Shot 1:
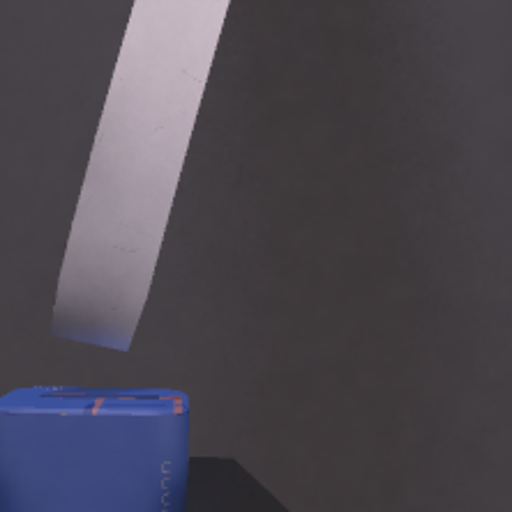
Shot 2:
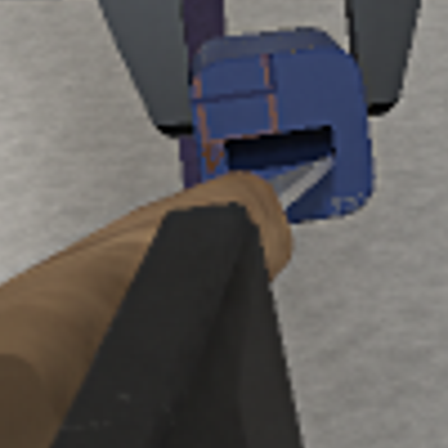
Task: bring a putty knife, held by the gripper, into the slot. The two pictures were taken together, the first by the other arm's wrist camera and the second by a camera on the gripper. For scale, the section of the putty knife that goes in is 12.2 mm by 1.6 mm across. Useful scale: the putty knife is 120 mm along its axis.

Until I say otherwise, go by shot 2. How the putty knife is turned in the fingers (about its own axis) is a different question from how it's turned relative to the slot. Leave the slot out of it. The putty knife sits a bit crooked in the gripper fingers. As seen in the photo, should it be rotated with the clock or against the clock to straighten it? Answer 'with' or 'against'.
with

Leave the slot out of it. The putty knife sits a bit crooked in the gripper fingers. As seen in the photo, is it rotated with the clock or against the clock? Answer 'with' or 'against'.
against

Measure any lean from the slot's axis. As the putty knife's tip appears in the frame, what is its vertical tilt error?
Tip tilted down

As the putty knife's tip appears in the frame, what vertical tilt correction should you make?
Tip tilted up

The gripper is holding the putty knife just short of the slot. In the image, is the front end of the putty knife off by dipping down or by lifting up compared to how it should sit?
down

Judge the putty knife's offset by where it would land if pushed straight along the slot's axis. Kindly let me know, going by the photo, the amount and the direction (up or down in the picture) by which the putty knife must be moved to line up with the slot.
Up, 2 mm

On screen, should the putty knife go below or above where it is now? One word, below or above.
above

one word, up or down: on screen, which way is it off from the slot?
down

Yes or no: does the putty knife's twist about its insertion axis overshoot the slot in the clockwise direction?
No

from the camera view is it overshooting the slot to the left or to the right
to the right

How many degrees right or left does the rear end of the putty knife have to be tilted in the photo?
14° right.

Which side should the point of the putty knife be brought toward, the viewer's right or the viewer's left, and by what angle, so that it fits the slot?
The viewer's left, 14°
